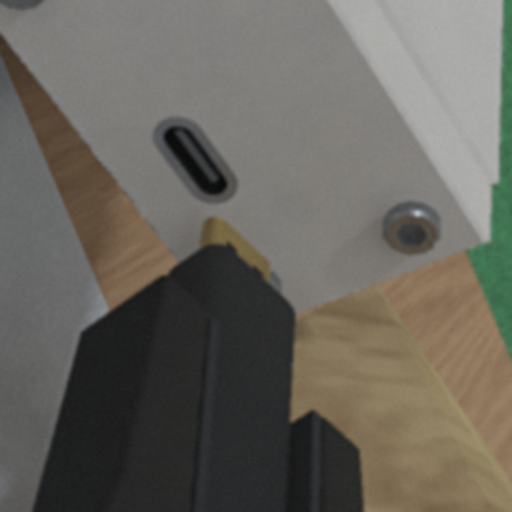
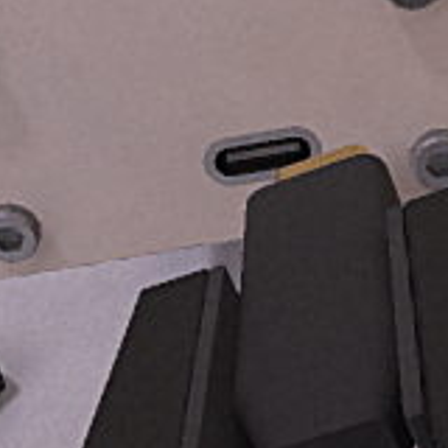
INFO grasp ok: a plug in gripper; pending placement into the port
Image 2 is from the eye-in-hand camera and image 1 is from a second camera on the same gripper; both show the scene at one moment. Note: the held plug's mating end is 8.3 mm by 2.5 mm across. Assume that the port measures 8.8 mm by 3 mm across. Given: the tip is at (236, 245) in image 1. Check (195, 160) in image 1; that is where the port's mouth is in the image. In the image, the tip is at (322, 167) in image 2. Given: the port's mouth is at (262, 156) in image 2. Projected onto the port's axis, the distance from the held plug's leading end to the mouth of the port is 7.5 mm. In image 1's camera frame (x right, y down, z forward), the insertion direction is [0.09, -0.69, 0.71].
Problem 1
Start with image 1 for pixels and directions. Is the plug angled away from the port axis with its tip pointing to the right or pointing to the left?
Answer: Left

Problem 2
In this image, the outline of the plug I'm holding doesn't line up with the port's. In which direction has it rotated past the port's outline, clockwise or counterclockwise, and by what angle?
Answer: Counterclockwise, 10°.

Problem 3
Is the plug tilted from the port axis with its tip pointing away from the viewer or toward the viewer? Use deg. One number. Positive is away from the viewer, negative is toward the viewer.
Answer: +2

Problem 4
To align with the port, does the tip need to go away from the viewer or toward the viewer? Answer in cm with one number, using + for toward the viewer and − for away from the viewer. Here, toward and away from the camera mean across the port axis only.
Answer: +0.29

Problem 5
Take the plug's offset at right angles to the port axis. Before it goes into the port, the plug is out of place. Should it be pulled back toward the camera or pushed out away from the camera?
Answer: Pulled back
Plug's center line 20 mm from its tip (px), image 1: (223, 389)
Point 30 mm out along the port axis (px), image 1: (150, 379)
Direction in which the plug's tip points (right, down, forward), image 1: [0.03, -0.67, 0.74]
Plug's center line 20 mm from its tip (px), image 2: (328, 290)
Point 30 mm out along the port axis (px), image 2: (259, 362)
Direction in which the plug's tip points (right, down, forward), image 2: [-0.02, -0.45, 0.90]
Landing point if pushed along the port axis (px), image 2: (319, 125)
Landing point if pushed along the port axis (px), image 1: (245, 195)

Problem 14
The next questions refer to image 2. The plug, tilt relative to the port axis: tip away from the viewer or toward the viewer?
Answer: Away

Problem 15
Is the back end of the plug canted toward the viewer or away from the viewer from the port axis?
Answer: Toward
